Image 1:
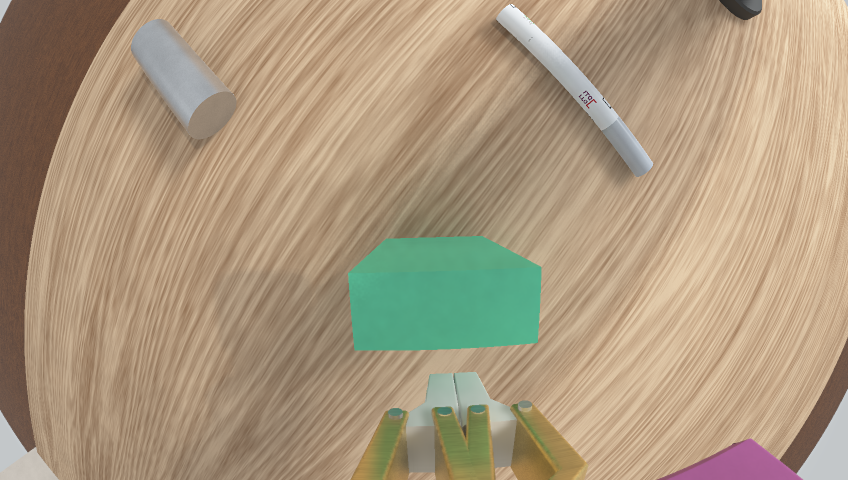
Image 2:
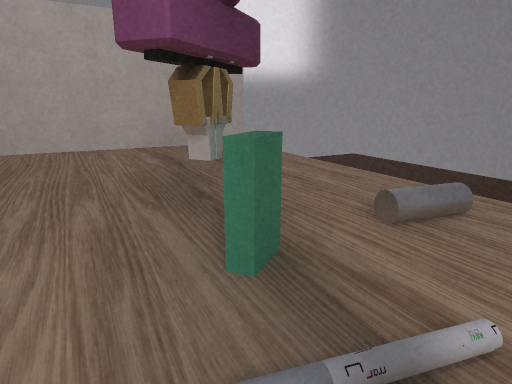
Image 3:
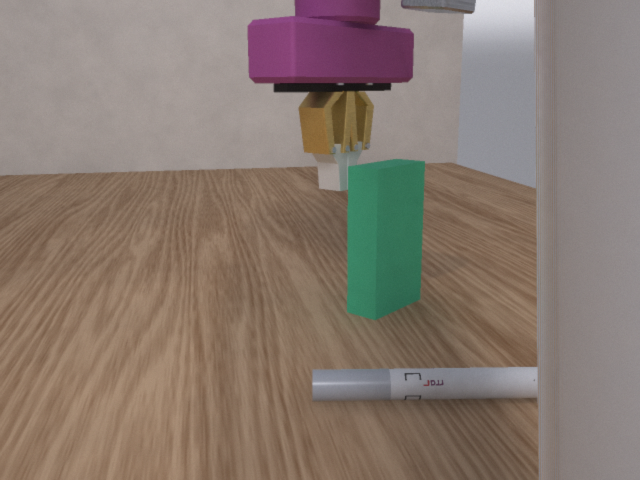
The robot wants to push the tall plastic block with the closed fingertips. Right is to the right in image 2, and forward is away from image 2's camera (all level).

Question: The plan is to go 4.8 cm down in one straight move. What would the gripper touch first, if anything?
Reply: Nothing
